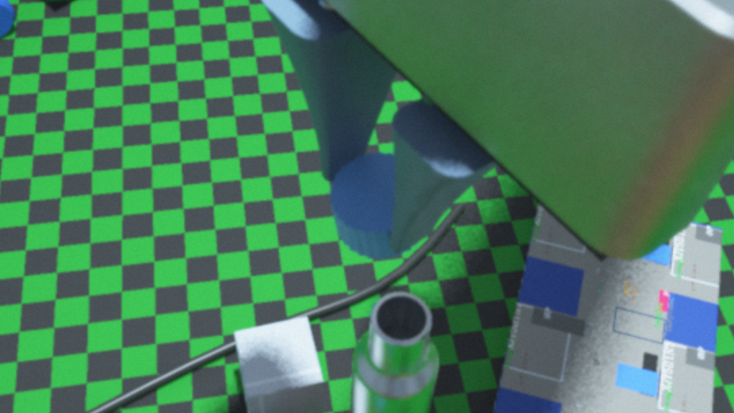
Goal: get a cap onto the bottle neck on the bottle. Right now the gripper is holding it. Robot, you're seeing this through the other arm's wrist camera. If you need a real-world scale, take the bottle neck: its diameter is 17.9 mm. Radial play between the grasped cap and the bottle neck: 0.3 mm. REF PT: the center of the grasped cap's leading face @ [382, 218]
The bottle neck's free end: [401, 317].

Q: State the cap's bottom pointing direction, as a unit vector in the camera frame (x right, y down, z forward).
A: [0.05, 0.57, 0.82]
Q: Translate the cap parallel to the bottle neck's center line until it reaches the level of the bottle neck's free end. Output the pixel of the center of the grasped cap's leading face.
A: [375, 298]
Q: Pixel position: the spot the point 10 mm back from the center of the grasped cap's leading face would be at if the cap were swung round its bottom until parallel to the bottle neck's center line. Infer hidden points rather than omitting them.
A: [384, 195]
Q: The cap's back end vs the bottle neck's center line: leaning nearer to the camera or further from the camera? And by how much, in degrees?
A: 5° nearer
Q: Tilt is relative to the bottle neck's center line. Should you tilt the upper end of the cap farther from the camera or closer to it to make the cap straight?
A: farther
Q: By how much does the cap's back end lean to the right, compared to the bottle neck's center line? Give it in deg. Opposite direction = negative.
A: -7
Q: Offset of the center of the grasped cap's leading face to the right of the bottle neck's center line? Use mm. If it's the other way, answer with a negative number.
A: -8
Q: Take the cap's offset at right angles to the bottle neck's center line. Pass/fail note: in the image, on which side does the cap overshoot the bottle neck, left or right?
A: Left
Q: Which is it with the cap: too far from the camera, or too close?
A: Too far from the camera, 6 mm.
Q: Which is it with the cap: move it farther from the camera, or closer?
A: Move it closer to the camera, 6 mm.
